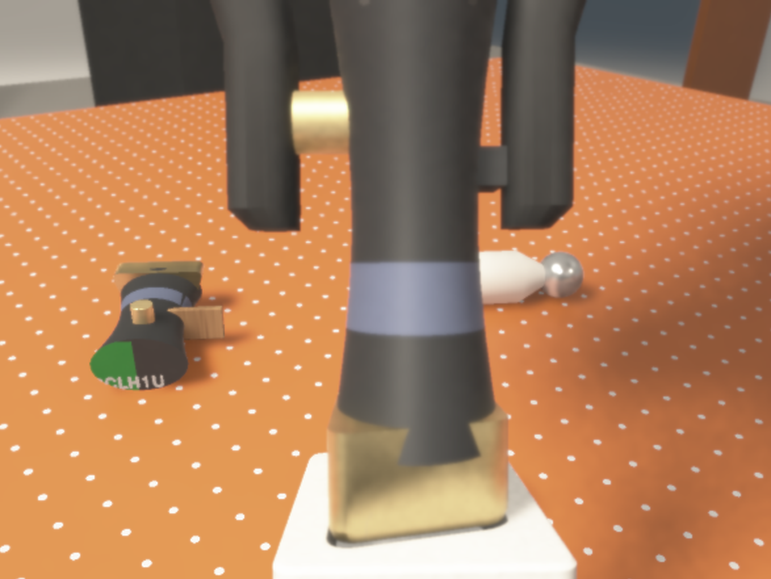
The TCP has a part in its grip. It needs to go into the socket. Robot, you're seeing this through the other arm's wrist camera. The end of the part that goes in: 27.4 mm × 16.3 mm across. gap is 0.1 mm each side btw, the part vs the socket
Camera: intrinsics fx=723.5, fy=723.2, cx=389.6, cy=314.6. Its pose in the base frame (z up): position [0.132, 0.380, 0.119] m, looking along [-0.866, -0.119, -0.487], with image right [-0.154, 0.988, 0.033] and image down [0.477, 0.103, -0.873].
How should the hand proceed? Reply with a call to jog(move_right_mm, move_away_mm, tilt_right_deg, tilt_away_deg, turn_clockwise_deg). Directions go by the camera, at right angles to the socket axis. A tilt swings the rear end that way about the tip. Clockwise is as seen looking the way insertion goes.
jog(-0.1, 0.0, 0, 0, 0)
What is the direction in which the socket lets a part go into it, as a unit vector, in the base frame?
[0.42, 0.10, -0.90]
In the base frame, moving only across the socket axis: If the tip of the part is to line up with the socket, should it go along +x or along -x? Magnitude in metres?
0.0000 m
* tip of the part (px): (415, 493)
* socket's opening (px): (414, 495)
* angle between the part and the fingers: 0.1 deg
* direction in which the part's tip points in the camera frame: [0.01, 1.00, 0.07]
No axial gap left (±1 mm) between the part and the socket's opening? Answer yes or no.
yes
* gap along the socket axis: 0.0002 m
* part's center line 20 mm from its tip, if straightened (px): (415, 298)
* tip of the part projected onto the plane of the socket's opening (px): (415, 495)
